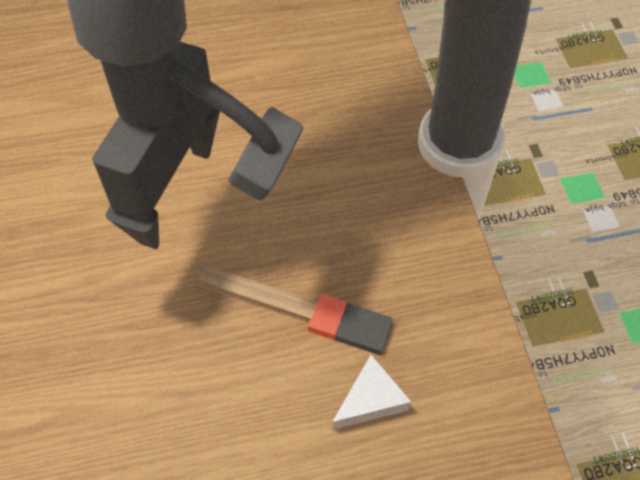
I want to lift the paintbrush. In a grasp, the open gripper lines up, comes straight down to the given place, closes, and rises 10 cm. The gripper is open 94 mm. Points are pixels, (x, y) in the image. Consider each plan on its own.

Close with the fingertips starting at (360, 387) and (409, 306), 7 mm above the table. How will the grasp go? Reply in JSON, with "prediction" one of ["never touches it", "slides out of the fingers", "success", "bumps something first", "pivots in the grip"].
{"prediction": "bumps something first"}

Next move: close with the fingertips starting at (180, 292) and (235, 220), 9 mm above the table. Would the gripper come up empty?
Yes

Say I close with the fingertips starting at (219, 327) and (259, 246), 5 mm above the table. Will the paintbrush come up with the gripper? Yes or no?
Yes

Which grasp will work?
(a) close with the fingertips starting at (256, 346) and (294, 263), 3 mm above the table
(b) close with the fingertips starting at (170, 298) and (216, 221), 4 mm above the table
(a)

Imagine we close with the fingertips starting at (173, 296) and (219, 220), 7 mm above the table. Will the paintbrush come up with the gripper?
No.

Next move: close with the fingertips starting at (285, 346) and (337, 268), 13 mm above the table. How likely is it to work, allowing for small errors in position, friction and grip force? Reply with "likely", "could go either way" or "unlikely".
could go either way
